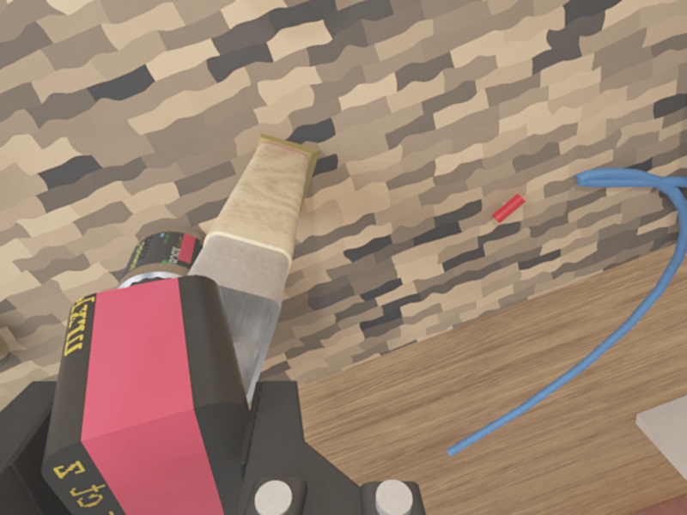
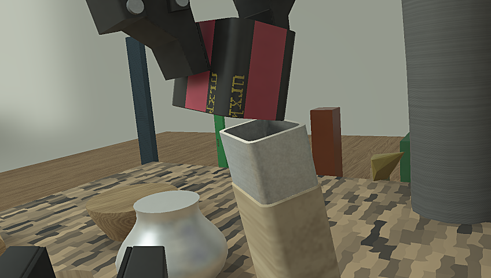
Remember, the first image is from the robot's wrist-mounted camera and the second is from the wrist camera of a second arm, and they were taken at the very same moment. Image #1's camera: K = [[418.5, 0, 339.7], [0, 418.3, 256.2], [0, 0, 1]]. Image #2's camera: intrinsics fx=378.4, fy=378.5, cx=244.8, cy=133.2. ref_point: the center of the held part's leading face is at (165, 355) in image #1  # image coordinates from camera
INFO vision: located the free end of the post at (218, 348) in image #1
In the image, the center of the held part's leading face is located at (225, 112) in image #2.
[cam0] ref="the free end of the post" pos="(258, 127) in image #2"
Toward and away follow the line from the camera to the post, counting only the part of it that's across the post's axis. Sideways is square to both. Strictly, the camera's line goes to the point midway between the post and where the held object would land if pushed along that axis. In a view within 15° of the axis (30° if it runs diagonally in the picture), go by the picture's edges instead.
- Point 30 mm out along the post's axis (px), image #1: (180, 459)
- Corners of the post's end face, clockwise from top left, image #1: (182, 275), (283, 302), (248, 408), (161, 390)
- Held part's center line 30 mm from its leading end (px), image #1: (174, 487)
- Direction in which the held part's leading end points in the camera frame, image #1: [-0.36, -0.57, 0.74]
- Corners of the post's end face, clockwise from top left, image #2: (217, 131), (266, 115), (309, 123), (248, 144)
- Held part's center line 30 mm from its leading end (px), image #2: (234, 31)
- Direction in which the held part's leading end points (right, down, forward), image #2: [-0.12, 0.99, 0.11]
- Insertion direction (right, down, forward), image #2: [0.24, 0.95, 0.22]
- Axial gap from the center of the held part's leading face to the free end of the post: 9 mm
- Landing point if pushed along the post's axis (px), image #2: (231, 135)
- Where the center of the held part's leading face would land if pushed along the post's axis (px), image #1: (178, 329)
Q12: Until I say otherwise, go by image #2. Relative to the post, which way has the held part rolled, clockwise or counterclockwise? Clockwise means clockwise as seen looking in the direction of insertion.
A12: Counterclockwise
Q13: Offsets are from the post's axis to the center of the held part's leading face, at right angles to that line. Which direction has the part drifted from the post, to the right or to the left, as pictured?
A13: It has drifted to the left.
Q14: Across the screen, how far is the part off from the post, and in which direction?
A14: 11 mm to the left
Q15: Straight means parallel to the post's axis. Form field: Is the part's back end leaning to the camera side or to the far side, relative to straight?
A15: The back end leans 6° to the far side.
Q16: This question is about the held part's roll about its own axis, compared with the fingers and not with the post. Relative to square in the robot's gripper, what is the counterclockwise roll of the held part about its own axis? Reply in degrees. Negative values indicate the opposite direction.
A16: -1
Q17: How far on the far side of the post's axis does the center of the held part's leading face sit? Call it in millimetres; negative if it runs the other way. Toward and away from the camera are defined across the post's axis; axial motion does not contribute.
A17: 0
